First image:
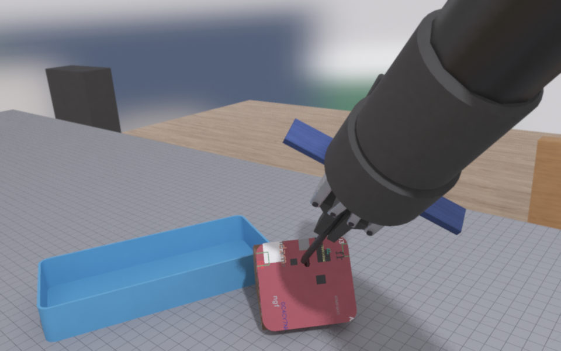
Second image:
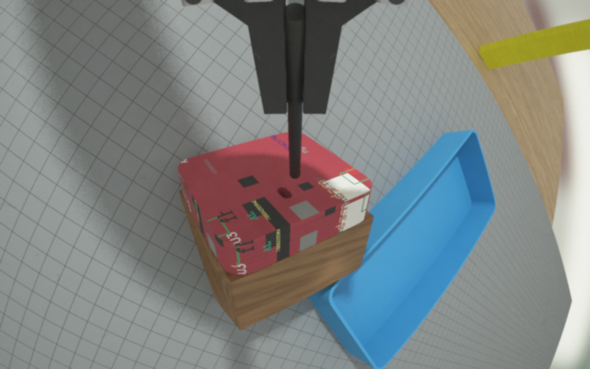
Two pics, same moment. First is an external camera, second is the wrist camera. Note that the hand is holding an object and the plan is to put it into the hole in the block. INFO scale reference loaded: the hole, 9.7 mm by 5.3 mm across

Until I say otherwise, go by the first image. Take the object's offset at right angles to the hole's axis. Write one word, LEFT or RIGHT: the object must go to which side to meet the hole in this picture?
RIGHT

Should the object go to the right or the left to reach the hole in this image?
The right

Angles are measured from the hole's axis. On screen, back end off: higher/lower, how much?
Higher, 25°

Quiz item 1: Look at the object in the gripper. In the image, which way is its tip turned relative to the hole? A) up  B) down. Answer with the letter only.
B

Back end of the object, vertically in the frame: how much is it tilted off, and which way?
25°, up

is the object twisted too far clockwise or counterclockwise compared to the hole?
clockwise

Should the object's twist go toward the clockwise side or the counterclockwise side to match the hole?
counterclockwise

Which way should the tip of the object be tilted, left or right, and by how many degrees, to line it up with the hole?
Right, 15 degrees

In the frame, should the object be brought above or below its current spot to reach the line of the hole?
Below

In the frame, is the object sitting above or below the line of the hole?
Above
